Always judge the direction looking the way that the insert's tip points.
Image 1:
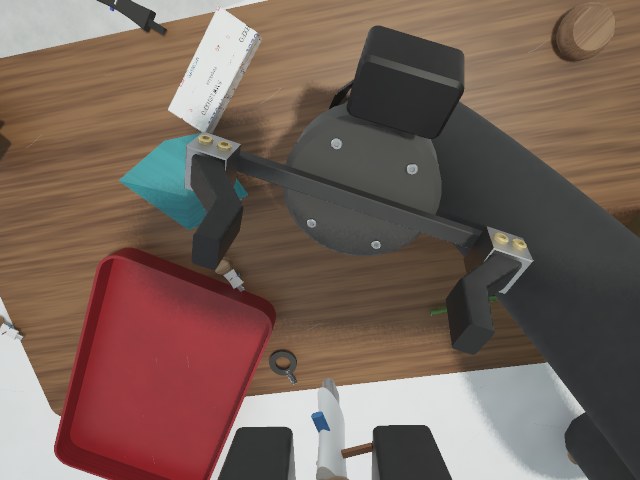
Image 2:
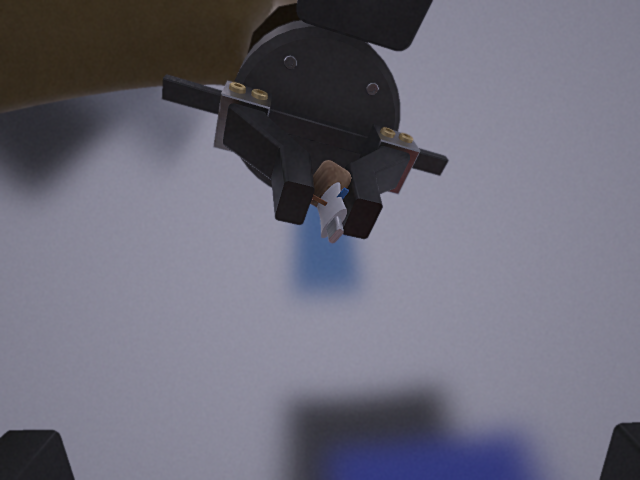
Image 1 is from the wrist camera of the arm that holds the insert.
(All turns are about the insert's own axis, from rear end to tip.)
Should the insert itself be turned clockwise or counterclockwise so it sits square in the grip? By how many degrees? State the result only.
clockwise, 18°
